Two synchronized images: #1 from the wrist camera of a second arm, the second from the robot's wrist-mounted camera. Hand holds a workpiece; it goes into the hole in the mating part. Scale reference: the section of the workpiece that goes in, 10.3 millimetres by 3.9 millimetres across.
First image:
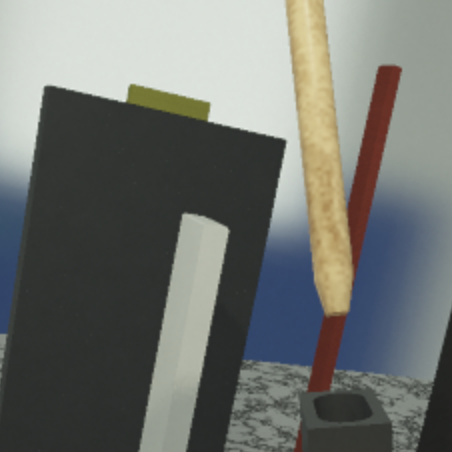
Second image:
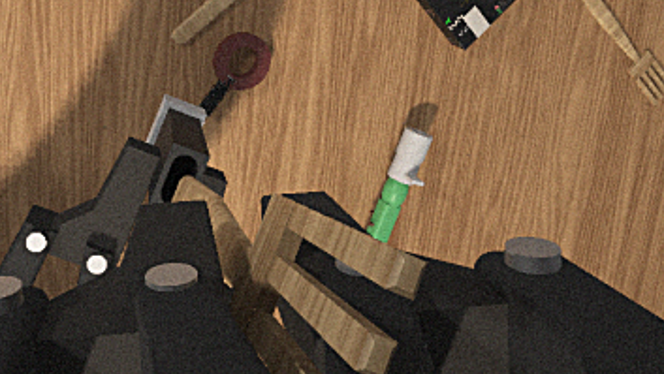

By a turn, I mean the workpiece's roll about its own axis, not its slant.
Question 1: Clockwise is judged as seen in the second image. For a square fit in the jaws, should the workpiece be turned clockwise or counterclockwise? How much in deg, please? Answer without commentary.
26.6° counterclockwise
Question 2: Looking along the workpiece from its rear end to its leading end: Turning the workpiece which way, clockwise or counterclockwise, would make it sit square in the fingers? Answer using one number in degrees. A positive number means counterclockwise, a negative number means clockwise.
26.6
